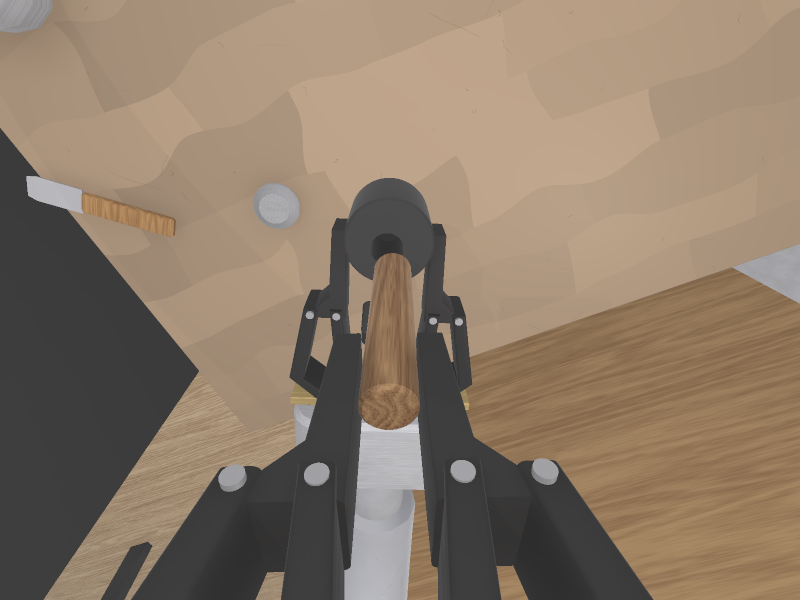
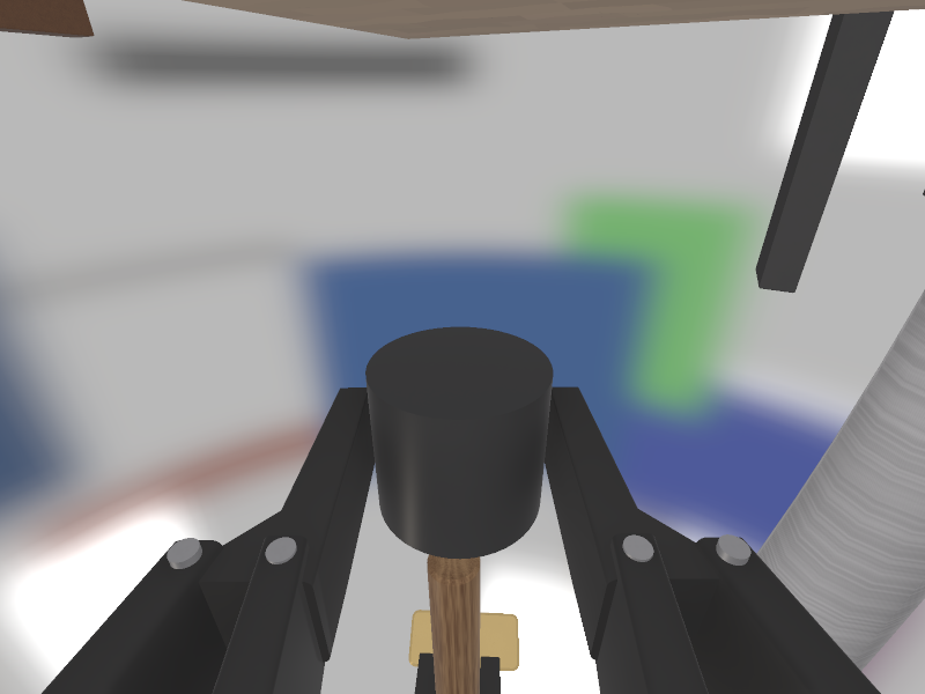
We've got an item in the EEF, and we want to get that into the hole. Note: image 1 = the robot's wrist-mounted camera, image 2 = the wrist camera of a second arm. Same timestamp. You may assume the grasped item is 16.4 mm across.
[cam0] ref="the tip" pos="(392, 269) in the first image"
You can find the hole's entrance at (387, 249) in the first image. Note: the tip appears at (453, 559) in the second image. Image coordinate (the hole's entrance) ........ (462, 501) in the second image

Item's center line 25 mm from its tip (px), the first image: (391, 295)
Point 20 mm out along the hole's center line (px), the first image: (386, 265)
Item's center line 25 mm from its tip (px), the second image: (455, 611)
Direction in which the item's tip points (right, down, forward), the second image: [-0.01, -0.89, -0.45]
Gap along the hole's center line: 24 mm
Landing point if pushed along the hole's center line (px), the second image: (452, 501)
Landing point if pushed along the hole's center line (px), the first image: (392, 249)
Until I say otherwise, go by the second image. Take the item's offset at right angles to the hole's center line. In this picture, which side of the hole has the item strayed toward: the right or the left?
It has strayed toward the left.
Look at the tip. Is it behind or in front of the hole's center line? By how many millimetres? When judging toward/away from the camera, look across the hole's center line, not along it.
0 mm
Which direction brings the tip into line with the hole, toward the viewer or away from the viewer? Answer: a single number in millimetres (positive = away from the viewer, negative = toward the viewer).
0
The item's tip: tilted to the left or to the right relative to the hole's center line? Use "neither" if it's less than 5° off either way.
neither
